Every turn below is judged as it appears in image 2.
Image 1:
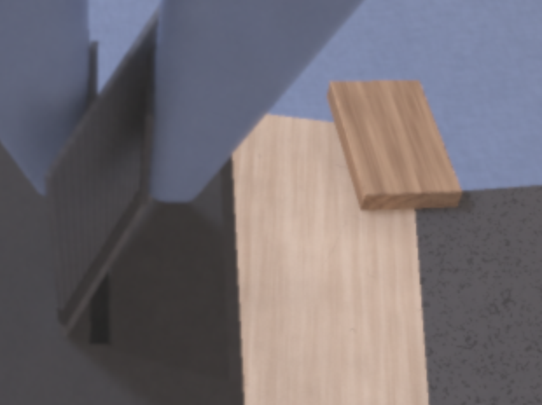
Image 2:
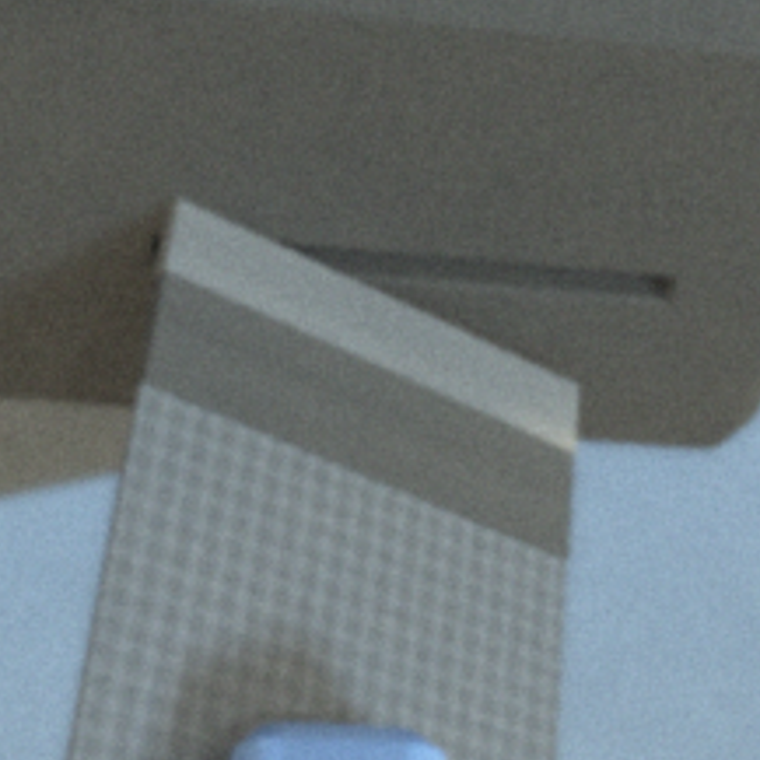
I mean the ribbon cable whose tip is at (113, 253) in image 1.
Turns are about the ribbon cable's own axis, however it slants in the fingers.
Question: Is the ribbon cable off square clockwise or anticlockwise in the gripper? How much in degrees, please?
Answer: clockwise, 28°
